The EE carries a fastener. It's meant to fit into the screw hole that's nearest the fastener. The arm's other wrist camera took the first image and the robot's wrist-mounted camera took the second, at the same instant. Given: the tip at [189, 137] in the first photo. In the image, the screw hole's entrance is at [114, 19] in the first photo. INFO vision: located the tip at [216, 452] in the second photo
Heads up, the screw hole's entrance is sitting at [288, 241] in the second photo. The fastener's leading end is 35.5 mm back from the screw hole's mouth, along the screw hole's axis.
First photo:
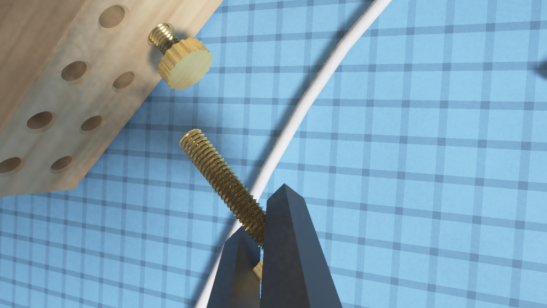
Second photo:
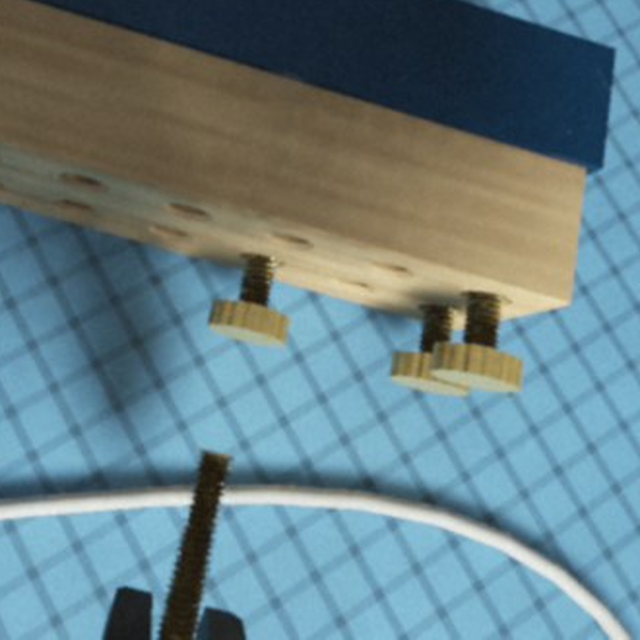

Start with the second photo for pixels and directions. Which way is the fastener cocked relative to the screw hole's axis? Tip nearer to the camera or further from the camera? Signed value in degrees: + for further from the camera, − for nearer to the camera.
0
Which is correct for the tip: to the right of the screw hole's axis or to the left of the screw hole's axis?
Left
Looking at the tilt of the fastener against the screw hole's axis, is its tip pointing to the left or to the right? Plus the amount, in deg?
0 degrees
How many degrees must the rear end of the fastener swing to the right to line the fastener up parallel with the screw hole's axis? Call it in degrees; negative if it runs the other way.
0
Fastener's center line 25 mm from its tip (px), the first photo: [258, 224]
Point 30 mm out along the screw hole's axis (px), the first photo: [185, 106]
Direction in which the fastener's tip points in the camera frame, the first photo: [-0.62, -0.73, 0.28]
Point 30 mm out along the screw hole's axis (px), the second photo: [249, 423]
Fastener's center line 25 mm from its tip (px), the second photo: [177, 626]
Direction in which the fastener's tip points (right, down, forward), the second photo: [0.24, -0.92, 0.30]
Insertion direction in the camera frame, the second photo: [0.24, -0.92, 0.30]
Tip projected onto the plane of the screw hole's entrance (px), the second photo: [265, 235]
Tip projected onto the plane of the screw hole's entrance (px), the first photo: [106, 32]
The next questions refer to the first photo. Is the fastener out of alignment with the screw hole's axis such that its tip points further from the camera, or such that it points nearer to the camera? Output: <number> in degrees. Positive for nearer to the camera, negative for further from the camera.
0
